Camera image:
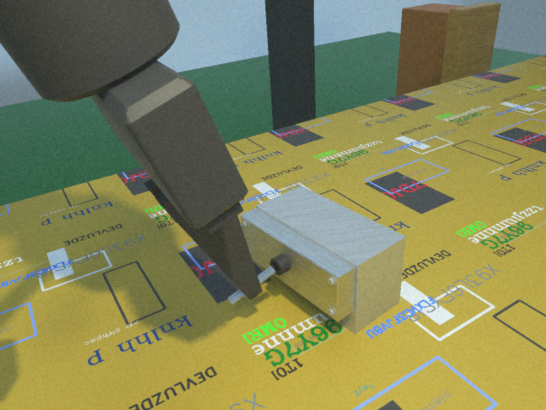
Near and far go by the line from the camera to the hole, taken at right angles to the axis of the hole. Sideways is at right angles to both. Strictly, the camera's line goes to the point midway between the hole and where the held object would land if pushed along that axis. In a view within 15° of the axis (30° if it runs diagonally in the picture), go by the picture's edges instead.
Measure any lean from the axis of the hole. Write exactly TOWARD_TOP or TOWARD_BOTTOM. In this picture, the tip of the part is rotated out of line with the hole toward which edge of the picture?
TOWARD_TOP
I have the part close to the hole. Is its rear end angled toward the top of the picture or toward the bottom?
Bottom
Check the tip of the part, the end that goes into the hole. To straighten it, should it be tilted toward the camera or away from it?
Away from it
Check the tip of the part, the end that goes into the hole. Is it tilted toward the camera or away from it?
Toward the camera
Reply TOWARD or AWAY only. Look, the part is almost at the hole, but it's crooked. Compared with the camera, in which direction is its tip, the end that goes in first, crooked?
TOWARD
